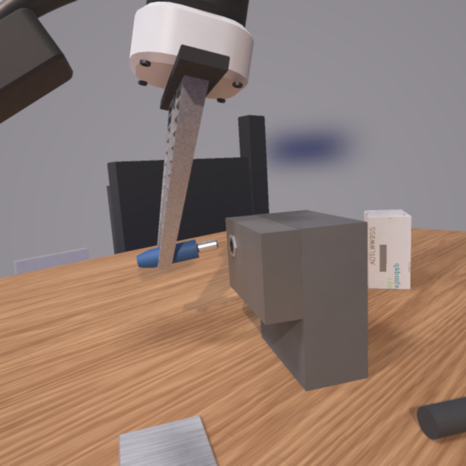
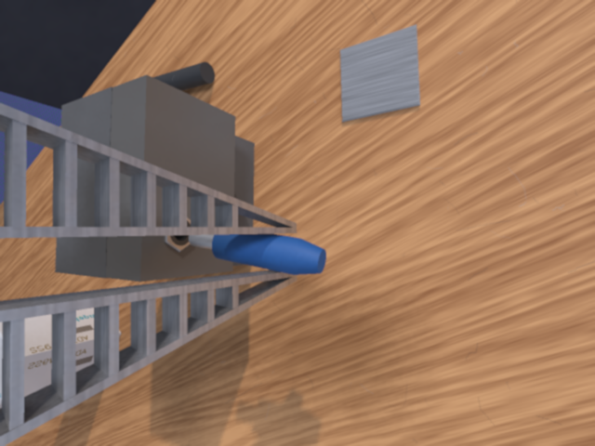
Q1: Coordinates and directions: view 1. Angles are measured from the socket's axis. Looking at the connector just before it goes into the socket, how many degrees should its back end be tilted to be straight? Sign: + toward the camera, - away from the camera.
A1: +10°
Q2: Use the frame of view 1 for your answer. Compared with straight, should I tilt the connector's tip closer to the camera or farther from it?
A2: Farther from the camera.
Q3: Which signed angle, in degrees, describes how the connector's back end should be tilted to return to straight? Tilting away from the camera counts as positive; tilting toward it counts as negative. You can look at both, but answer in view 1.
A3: -10°
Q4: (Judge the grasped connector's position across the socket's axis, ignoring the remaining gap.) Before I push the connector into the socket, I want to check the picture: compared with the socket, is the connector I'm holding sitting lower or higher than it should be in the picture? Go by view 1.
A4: higher
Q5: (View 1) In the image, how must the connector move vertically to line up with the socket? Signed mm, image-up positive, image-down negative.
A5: -2 mm
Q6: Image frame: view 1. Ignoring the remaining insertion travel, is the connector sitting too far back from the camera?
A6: Yes.
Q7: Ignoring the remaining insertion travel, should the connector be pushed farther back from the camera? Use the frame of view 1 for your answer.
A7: No.
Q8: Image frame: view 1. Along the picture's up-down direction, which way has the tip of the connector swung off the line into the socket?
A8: Upward
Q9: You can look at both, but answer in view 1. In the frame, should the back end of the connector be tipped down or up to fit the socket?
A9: up
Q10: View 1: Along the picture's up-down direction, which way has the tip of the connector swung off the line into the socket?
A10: Upward
